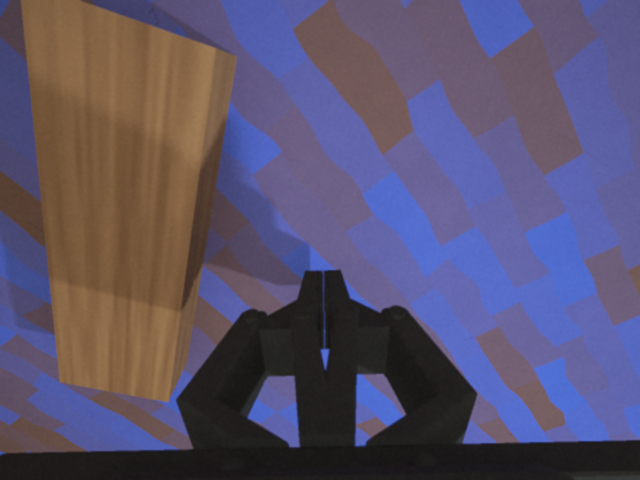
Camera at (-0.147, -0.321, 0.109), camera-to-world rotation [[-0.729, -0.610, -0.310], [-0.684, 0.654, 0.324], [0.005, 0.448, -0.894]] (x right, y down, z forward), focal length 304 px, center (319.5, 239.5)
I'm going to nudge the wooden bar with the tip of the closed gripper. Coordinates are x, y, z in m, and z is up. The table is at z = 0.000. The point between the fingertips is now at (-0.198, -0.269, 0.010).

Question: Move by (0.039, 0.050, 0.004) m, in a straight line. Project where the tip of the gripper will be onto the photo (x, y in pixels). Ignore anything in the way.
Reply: (166, 317)

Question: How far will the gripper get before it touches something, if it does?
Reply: About 0.043 m
